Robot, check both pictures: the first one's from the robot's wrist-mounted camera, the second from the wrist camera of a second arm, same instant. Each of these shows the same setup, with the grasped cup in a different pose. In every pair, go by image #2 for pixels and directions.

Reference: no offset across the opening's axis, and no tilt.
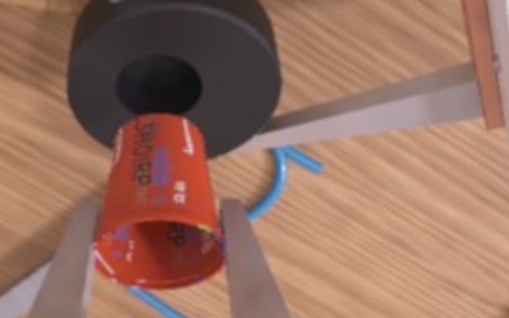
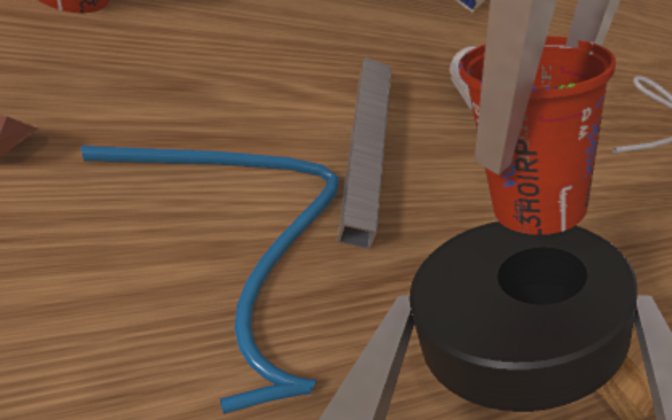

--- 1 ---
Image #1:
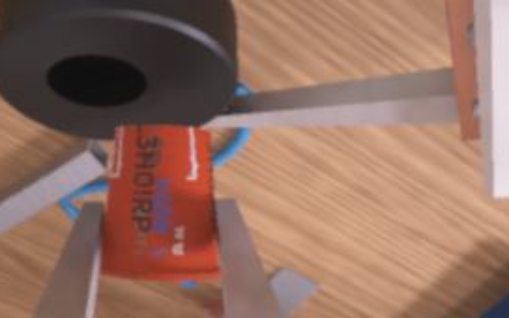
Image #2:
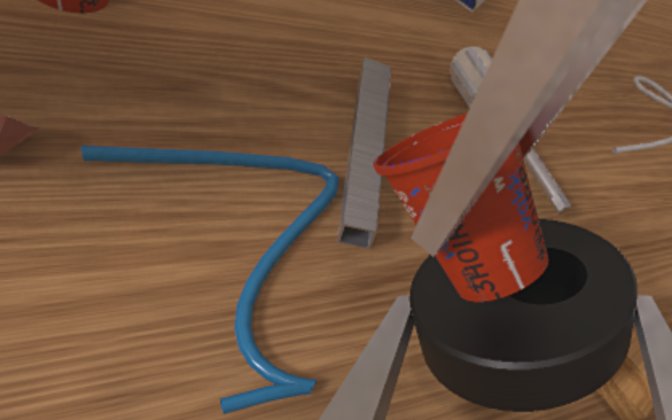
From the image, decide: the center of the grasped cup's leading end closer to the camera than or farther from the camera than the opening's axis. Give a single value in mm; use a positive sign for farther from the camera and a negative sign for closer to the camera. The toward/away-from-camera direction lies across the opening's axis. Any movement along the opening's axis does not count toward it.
-17

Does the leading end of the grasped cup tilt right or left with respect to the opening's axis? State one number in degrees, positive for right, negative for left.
17

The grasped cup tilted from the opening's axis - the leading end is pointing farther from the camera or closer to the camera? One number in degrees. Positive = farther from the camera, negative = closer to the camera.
-12
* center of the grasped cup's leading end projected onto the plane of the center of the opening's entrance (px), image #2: (506, 309)

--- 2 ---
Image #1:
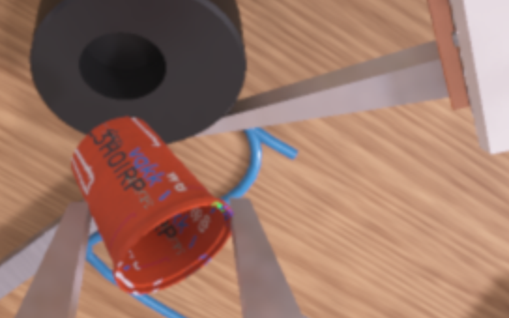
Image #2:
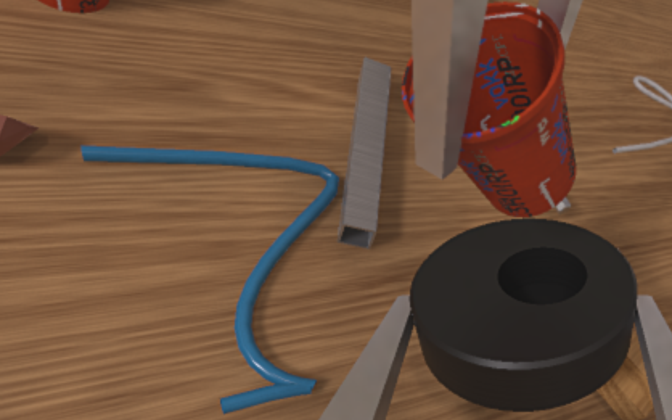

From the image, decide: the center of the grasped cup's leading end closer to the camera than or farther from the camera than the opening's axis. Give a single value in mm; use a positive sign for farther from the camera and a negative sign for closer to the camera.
5

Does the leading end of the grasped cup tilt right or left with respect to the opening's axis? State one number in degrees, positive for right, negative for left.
14

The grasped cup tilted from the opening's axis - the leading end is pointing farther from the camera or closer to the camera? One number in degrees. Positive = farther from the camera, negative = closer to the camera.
25
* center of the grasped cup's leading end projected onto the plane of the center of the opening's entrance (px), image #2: (533, 265)

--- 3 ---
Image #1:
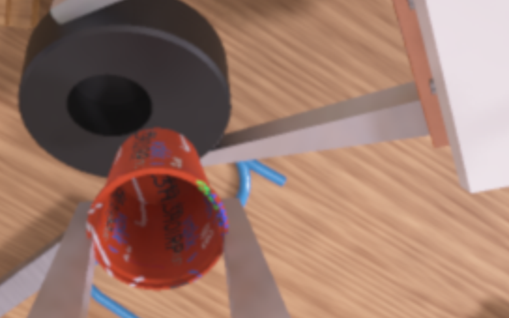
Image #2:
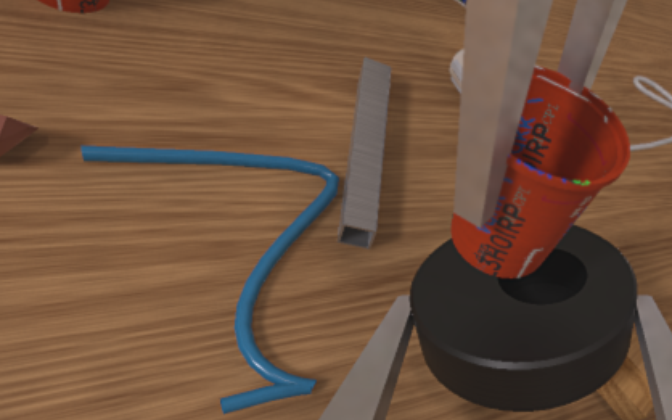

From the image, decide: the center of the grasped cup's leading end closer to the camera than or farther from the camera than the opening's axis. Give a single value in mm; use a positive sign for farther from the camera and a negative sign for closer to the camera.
-12

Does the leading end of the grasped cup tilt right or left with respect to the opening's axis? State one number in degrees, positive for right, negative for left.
-21

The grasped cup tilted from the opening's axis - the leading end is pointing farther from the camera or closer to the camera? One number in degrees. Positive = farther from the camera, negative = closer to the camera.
14
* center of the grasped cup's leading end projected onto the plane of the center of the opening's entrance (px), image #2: (505, 299)

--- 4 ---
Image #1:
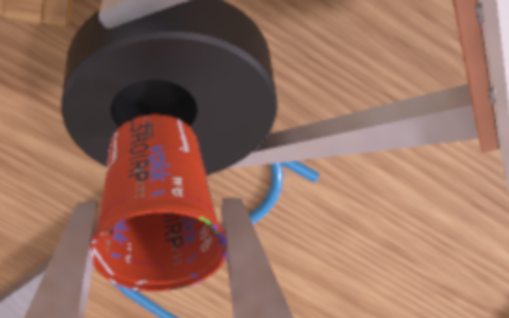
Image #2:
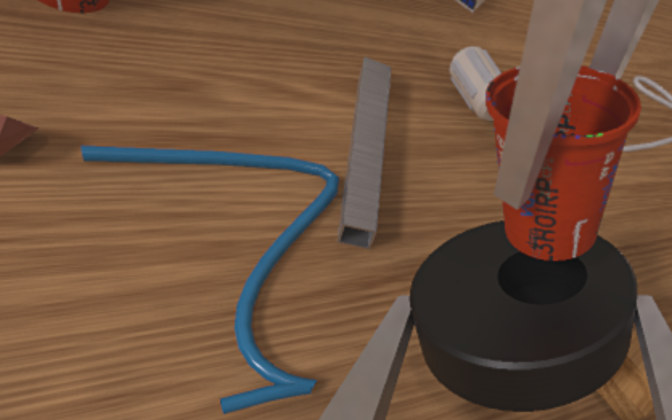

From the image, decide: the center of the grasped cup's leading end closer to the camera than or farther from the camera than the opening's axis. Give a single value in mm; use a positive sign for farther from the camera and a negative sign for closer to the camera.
-2

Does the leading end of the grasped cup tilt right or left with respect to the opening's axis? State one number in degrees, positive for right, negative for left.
-5

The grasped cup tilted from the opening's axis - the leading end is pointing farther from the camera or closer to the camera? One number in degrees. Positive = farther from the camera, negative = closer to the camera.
5
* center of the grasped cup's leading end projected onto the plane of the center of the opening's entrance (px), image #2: (551, 277)
